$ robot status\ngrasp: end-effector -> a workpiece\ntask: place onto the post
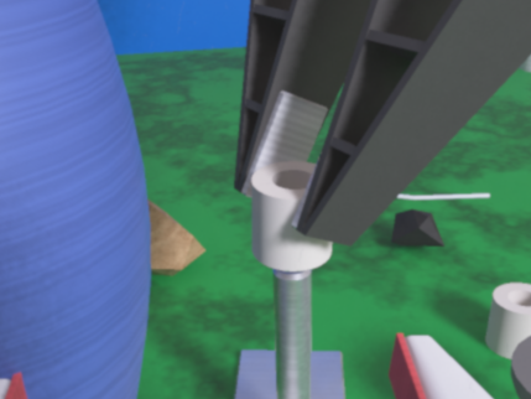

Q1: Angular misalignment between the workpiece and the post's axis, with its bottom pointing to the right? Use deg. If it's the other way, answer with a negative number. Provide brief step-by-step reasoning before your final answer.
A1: Bottom at (291, 249)
10 mm back along its center line: (292, 214)
If it were straight, that would be at (291, 213)
The difference has a component of 1.6 px to the right
At about 4.22 px/mm, that's 1.6 / 4.22 = 0.4 mm
Its upper end leans asin(0.4 / 10) = 2° that way, so its bottom points to the left
Final answer: -2
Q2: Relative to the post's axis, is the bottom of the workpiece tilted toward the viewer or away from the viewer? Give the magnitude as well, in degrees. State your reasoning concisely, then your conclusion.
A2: If it were straight, the workpiece would be seen about 61° from end-on
It's seen about 57° from end-on
Its upper end leans 61 - 57 = 4° toward the viewer, so its bottom points away from the viewer
Final answer: Away, 4°
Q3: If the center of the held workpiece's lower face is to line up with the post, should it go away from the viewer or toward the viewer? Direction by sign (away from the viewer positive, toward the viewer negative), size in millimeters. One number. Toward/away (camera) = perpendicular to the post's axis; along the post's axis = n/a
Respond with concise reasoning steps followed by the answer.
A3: Bottom at (291, 249), post at (291, 266)
Gap along the axis ≈ 4.9 mm
Pushed straight on, it lands at (291, 266)
Its miss has a component of 0.1 px toward the viewer
Scale that way ≈ 2.03 px/mm
Offset = 0.1 / 2.03 = 0.0 mm
Final answer: 0.0
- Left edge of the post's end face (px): (276, 267)
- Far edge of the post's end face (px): (291, 259)
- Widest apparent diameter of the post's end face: 30 px
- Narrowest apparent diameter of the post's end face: 15 px
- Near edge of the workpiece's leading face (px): (291, 272)
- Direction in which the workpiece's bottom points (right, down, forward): [0.04, 0.83, 0.56]
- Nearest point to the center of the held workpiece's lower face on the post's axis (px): (291, 249)
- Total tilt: 4°
